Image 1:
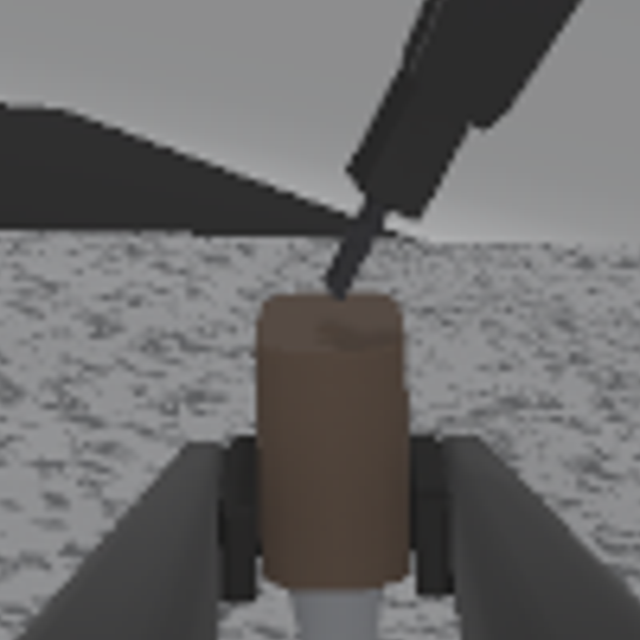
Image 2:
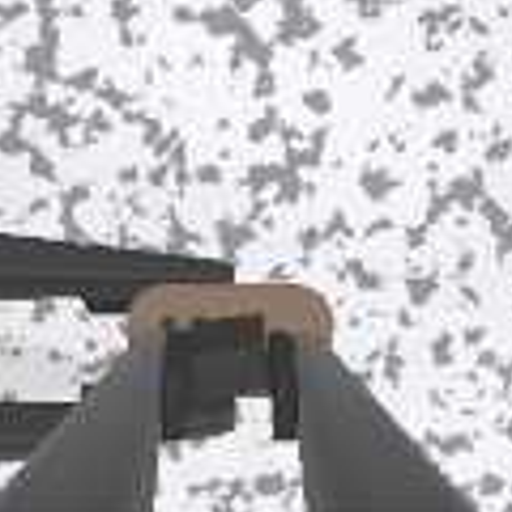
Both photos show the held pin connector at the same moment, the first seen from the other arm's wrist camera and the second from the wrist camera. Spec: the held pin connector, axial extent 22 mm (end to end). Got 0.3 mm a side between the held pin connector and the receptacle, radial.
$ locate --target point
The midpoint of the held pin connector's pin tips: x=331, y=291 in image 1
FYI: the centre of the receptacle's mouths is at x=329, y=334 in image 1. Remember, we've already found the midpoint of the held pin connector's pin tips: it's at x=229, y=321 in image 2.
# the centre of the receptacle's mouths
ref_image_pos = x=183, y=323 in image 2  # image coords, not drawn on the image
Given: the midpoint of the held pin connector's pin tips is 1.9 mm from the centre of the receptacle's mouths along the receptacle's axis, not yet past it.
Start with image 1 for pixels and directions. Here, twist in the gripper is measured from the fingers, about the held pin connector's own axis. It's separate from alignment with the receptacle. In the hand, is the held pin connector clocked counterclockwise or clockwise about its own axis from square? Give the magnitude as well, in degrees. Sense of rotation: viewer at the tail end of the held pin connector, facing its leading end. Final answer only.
counterclockwise, 7.4°
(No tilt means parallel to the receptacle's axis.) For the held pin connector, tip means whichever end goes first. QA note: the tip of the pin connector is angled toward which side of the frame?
Left
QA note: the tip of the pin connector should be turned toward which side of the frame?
Right
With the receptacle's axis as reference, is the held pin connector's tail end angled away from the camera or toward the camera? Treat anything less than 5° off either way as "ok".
ok
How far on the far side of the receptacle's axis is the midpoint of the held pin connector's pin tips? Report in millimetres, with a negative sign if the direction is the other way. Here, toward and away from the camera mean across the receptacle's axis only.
5
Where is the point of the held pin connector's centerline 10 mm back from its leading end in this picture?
x=400, y=161
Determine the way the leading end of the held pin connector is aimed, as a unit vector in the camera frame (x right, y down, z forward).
[-0.46, 0.85, 0.24]
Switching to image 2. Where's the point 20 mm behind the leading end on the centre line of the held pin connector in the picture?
x=229, y=367
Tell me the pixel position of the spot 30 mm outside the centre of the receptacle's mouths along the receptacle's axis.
x=171, y=242
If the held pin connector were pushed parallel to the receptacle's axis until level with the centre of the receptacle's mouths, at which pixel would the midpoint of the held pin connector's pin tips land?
x=229, y=325
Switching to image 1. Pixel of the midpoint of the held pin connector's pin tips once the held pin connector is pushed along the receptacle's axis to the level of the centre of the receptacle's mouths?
x=332, y=319
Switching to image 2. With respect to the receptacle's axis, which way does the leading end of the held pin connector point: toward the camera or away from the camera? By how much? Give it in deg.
away, 29.1°
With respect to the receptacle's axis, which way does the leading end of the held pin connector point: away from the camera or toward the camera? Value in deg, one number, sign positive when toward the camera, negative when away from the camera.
-29.1
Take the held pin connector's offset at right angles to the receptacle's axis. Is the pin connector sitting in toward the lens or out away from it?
in
